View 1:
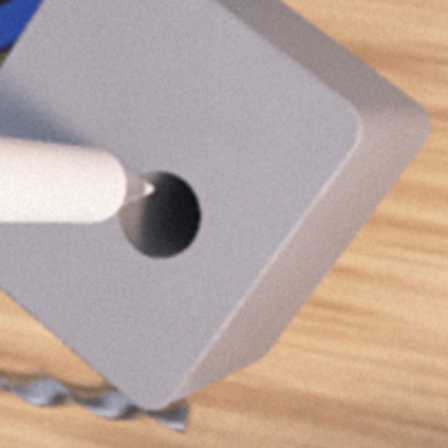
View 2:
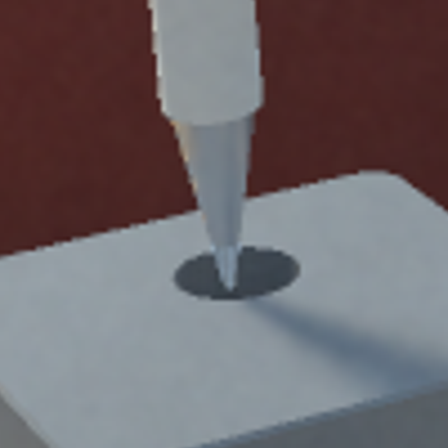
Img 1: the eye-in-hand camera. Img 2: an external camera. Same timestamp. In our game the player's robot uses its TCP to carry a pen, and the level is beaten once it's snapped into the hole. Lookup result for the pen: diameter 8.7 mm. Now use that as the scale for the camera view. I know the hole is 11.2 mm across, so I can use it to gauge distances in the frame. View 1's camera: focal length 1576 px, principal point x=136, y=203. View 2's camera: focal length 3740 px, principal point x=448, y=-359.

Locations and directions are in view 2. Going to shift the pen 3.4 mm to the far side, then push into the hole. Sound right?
No. Swing the pen's rear end 4° to the far side, pivoting on its leading end. Then make that move, and push it straight in.
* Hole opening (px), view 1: x=159, y=214
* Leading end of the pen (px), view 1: x=150, y=188
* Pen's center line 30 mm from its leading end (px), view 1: x=43, y=182
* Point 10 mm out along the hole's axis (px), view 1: x=129, y=220
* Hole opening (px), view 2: x=236, y=273
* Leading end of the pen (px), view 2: x=229, y=286
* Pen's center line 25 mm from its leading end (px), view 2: x=204, y=22
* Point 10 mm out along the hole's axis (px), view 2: x=229, y=166
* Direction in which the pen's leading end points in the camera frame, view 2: [0.07, 0.95, 0.32]
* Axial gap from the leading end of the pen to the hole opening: 0.4 mm
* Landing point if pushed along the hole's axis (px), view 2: x=229, y=289
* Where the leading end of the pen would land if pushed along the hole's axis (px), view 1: x=151, y=188

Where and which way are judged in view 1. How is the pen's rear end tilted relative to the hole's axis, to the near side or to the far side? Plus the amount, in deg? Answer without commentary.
Far side, 1°

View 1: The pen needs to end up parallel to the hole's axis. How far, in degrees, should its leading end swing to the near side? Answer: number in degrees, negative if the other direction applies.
-1

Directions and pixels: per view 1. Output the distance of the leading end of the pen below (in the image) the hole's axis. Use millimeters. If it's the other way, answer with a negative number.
-3.4

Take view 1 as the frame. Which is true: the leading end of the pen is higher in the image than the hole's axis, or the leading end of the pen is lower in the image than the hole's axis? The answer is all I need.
Higher
